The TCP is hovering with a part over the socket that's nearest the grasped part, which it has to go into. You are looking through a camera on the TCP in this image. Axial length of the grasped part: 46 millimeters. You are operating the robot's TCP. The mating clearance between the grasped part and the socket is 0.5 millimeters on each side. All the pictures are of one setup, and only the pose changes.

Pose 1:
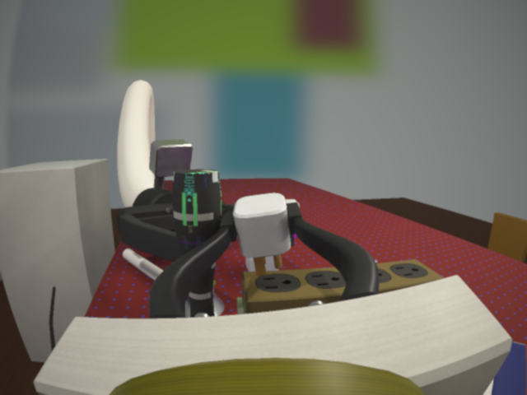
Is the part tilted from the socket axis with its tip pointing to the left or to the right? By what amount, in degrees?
right, 9°

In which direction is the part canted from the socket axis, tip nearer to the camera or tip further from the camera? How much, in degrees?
further, 11°

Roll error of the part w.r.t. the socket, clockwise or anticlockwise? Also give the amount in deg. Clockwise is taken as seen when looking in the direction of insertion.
clockwise, 7°

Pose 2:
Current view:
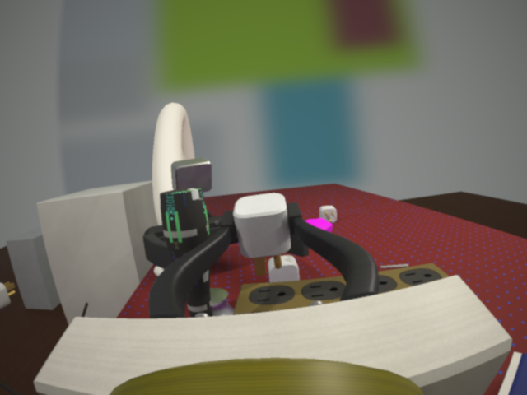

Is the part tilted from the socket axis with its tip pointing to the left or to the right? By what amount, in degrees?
right, 3°

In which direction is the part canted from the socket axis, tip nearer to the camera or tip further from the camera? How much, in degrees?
further, 12°

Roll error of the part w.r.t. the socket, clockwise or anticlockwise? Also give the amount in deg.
anticlockwise, 2°

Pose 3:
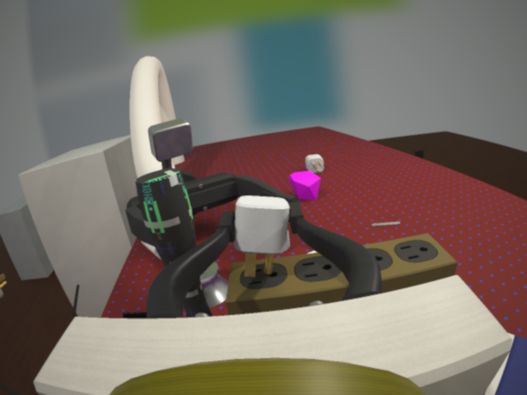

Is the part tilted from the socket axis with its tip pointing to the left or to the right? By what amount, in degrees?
left, 12°

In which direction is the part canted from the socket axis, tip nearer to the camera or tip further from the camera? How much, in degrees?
nearer, 10°

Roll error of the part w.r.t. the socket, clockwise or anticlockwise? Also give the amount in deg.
0°

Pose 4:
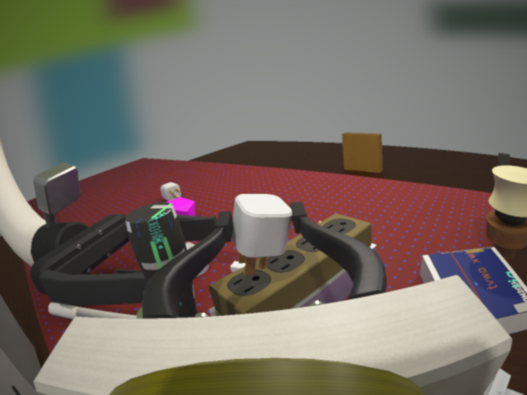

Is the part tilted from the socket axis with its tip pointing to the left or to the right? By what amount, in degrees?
left, 16°

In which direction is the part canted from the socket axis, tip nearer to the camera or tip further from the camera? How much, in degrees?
further, 3°

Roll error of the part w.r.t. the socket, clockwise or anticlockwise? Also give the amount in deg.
clockwise, 21°

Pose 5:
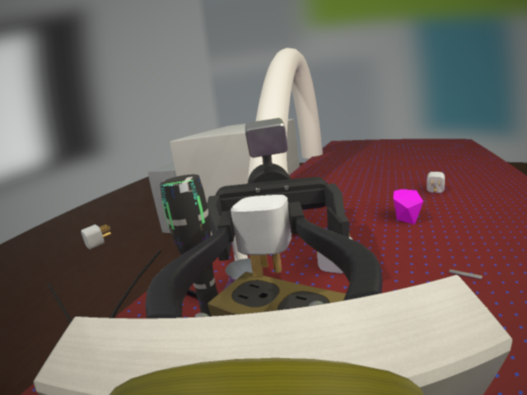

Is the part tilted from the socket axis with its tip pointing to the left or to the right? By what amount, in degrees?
left, 1°

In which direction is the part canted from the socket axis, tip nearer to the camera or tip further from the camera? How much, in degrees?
nearer, 6°

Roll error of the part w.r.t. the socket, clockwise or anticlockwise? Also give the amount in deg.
anticlockwise, 20°

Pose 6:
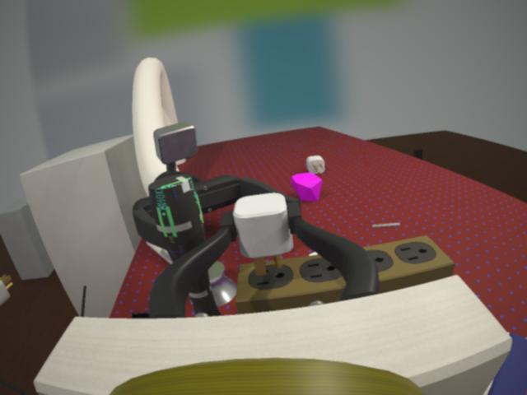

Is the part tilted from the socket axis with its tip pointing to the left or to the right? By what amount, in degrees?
0°

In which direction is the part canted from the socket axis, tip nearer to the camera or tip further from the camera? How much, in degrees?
0°

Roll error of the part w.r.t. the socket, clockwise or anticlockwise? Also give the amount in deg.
0°

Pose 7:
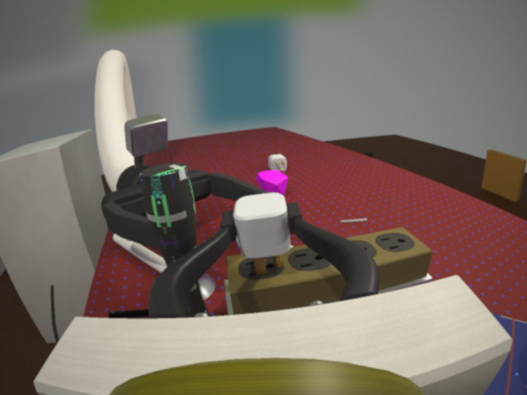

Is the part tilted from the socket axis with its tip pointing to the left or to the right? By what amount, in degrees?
right, 4°

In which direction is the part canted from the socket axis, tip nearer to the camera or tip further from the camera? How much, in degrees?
further, 2°

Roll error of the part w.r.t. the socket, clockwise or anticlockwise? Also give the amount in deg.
clockwise, 9°

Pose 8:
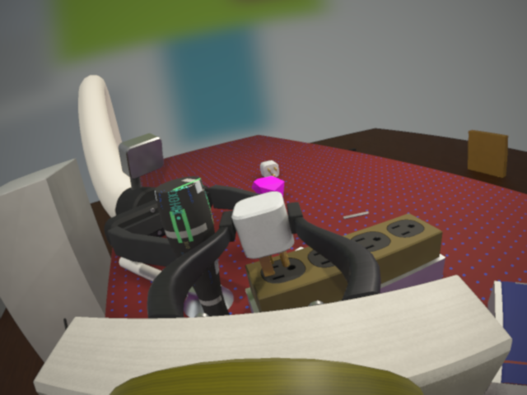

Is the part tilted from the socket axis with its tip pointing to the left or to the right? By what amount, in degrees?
right, 7°

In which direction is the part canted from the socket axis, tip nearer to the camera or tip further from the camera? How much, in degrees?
nearer, 2°

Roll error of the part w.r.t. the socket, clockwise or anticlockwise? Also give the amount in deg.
clockwise, 14°
